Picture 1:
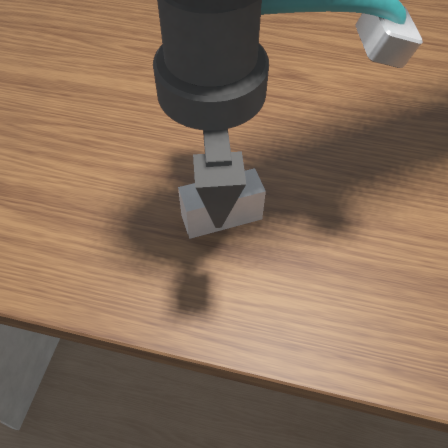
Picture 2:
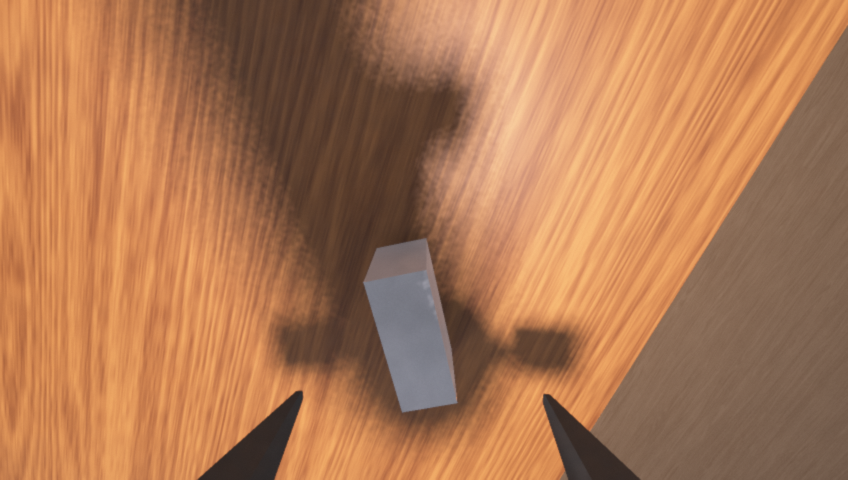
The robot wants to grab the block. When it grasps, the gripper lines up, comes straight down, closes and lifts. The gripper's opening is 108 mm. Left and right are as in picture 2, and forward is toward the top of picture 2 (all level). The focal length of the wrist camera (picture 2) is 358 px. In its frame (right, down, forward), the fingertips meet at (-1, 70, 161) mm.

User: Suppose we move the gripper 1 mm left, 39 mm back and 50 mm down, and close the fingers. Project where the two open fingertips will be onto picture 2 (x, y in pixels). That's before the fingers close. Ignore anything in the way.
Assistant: (334, 386) and (509, 388)

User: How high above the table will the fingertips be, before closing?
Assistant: 24 mm

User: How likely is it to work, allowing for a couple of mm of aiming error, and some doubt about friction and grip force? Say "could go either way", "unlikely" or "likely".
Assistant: unlikely
